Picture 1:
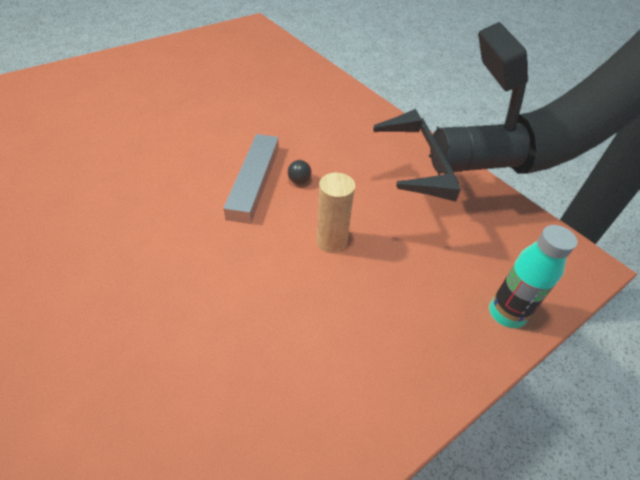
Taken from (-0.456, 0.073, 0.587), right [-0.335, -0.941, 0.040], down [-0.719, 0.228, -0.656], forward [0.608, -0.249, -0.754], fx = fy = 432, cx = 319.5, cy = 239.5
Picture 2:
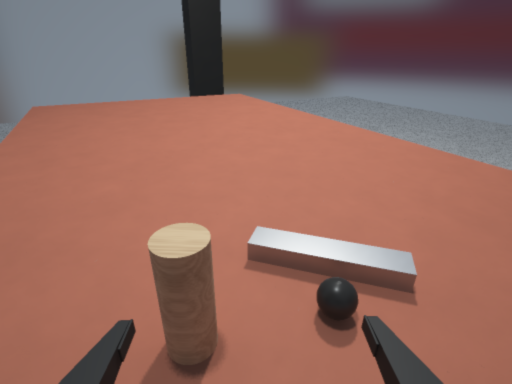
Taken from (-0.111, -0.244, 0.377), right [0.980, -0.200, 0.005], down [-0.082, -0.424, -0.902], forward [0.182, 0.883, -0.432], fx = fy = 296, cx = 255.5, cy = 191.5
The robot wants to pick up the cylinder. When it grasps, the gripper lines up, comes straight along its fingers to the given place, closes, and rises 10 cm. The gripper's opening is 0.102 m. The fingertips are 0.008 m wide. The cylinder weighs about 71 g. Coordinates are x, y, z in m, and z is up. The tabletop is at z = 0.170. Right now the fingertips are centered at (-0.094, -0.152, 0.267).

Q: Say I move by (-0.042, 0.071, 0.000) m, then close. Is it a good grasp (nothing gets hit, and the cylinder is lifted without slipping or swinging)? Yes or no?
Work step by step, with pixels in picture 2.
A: Open fingertips: (83, 243) and (245, 241)
Their height above the table: 0.097 m
Way in: clear.
The fingers overlap it by 0.016 m from their tips.
Width at the pads: 0.038 m
Once gripped, the pads press on it about 20° from head-on.
Weight: about 71 g
Center of mass: (186, 295)
The pads can hold that.
Answer: Yes

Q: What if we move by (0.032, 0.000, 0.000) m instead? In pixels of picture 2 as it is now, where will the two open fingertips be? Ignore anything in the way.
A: (207, 313) and (424, 310)

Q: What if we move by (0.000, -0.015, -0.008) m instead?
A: (132, 369) and (377, 364)
